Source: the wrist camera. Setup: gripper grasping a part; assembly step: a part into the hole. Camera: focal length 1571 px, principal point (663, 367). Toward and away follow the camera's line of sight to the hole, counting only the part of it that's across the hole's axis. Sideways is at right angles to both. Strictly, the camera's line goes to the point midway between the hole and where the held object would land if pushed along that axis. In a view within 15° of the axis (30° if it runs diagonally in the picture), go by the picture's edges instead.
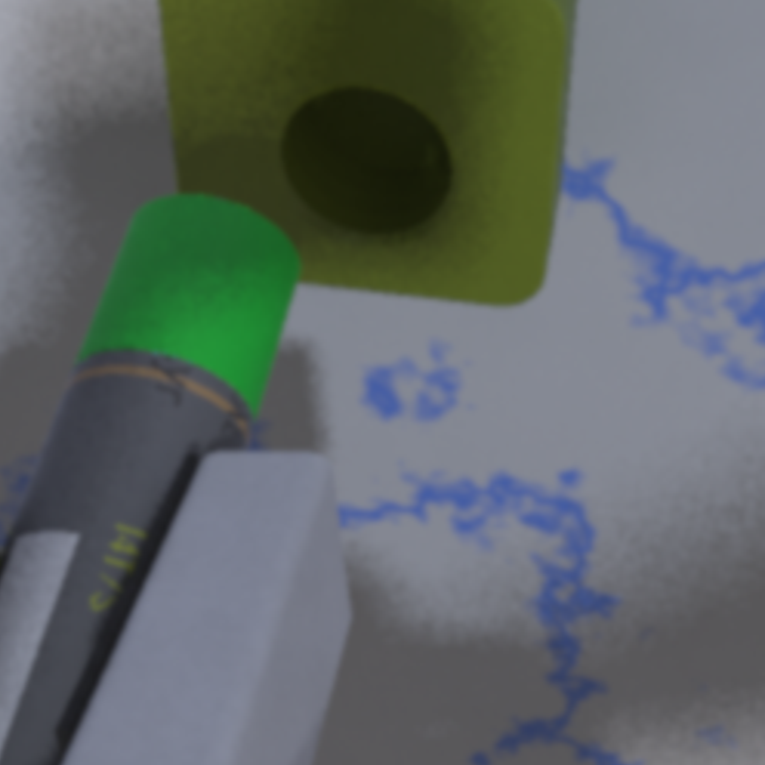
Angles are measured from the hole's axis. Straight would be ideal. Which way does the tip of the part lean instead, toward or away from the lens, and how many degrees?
Toward the lens, 15°
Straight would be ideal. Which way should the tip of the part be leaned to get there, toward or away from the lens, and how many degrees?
Away from the lens, 15°
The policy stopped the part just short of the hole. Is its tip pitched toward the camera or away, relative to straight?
Its tip is pitched toward the camera.
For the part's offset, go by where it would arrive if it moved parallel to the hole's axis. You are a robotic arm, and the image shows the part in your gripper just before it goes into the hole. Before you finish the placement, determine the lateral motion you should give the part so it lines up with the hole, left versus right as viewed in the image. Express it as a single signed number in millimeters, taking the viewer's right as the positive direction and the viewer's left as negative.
+9.1 mm
